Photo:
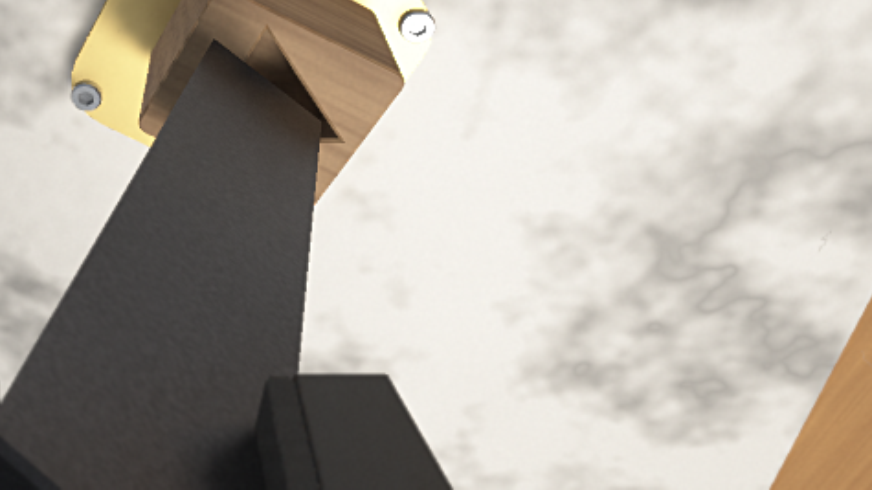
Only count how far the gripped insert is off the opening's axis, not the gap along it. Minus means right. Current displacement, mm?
3.8 mm

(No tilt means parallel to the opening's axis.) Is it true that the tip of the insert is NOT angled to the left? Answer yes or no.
yes

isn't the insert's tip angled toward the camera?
no

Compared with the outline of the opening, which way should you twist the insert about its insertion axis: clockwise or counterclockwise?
Twist it clockwise.

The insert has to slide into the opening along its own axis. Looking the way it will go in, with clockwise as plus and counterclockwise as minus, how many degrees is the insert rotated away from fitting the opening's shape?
-22°

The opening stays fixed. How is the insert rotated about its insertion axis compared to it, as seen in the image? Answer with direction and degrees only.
counterclockwise 22 degrees

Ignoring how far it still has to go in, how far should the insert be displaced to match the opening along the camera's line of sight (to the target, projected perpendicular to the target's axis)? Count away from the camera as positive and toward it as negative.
+1.7 mm

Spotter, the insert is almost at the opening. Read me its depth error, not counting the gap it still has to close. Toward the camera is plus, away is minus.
+1.7 mm

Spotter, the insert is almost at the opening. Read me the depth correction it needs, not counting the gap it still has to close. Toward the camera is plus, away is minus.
-1.7 mm
